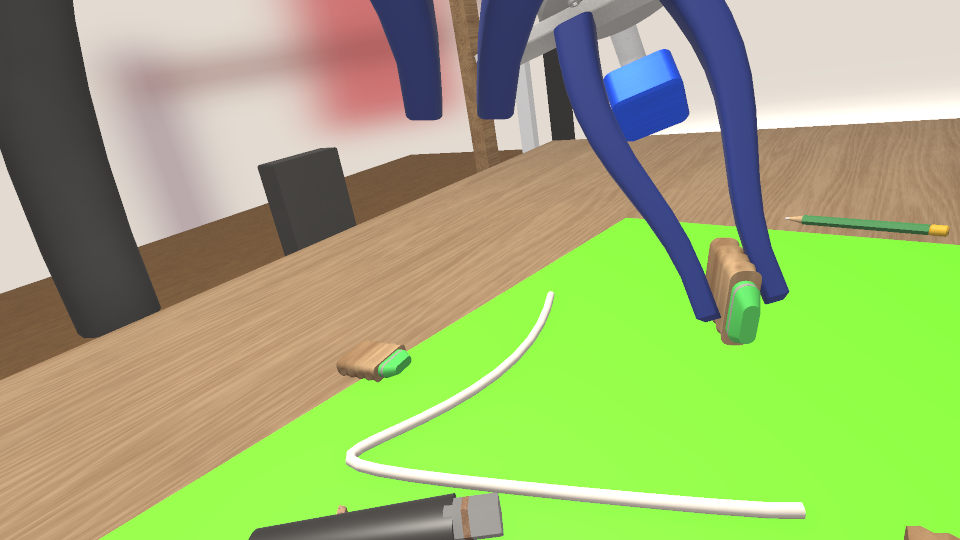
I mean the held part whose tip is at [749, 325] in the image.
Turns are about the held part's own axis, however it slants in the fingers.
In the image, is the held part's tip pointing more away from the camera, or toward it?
Toward

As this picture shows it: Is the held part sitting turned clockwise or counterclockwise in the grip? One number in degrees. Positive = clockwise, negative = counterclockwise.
21.5

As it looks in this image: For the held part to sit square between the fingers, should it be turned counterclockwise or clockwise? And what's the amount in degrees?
Counterclockwise, 21.5°

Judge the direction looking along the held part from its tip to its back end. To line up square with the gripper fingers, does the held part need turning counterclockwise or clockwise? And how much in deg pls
Counterclockwise, 21.5°
